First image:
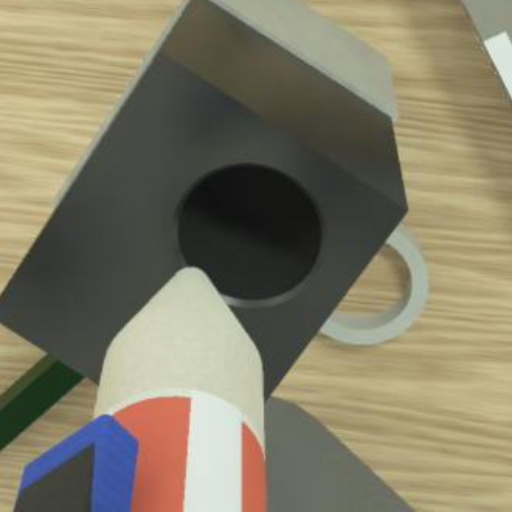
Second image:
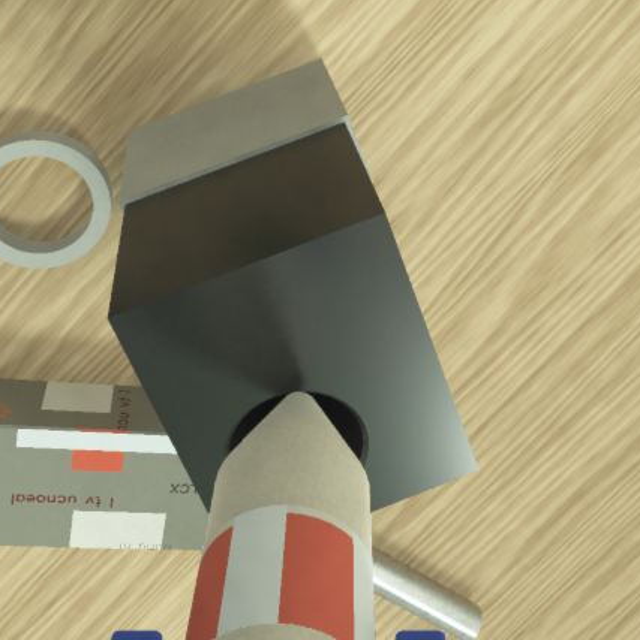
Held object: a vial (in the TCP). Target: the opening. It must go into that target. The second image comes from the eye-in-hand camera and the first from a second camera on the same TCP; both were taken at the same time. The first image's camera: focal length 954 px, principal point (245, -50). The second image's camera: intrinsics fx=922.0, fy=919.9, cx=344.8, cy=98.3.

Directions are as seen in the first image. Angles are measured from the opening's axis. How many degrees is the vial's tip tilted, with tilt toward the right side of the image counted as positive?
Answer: -6°
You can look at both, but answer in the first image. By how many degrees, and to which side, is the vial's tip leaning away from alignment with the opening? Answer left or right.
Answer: 6 degrees, left
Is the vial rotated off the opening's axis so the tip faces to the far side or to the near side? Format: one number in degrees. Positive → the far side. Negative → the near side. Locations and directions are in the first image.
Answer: -6
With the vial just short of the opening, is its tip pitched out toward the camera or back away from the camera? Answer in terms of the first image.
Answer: Out toward the camera
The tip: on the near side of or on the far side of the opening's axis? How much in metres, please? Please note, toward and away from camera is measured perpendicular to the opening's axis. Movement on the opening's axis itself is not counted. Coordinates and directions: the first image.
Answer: far side, 0.0091 m
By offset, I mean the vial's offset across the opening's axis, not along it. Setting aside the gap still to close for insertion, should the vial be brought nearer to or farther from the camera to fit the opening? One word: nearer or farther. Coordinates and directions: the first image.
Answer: nearer
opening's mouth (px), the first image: (248, 236)
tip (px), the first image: (190, 282)
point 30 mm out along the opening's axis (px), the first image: (231, 339)
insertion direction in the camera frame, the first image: [0.08, -0.18, 0.98]
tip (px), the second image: (298, 406)
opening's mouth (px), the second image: (297, 452)
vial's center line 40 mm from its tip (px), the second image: (284, 595)
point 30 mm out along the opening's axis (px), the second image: (318, 588)
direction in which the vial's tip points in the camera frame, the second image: [0.00, -0.31, 0.95]
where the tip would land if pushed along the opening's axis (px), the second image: (297, 396)
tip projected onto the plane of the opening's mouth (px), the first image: (193, 273)
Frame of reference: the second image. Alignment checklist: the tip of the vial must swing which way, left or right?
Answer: left
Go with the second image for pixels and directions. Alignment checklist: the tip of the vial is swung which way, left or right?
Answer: right
